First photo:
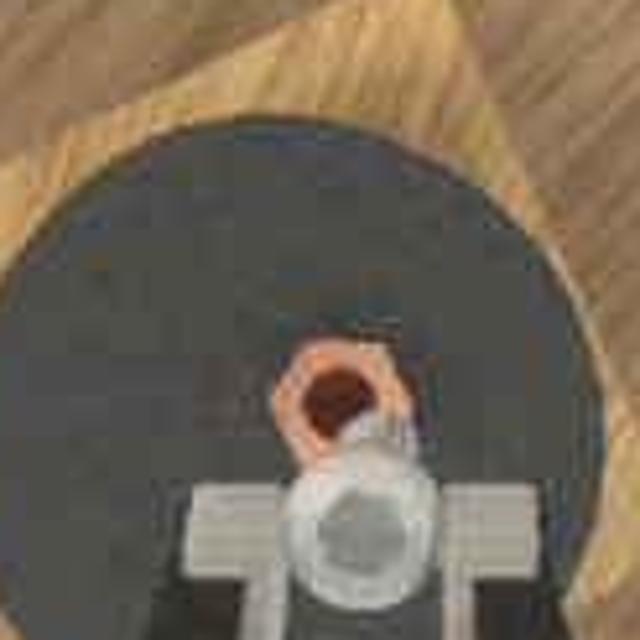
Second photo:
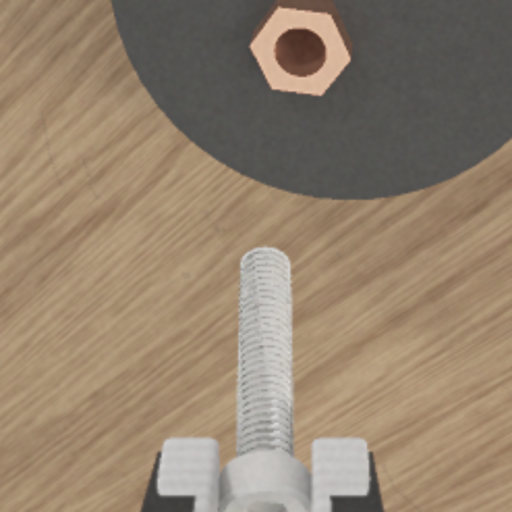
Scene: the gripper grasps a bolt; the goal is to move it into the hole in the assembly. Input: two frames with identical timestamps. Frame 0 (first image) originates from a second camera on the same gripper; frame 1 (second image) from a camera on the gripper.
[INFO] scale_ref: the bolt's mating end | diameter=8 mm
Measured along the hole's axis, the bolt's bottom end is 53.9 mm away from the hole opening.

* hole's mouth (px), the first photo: (340, 404)
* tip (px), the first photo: (378, 448)
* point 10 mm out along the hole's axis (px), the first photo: (346, 418)
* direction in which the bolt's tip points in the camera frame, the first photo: [0.01, -0.20, 0.98]
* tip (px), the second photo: (265, 265)
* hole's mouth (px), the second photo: (300, 52)
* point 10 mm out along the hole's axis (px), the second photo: (294, 82)
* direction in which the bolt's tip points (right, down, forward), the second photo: [-0.01, -0.80, 0.60]
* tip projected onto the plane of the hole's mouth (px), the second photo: (300, 77)
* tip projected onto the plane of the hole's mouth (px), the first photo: (339, 366)

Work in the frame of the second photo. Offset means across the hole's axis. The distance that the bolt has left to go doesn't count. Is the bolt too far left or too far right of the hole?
right

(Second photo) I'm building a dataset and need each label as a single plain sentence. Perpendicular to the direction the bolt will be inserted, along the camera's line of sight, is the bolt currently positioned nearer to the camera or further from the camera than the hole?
It is positioned further from the camera.

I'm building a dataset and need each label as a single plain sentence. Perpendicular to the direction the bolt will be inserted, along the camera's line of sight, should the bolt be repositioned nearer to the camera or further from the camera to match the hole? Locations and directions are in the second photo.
It should be repositioned nearer to the camera.

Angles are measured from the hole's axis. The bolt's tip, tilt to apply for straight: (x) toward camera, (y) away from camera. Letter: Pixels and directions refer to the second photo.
y
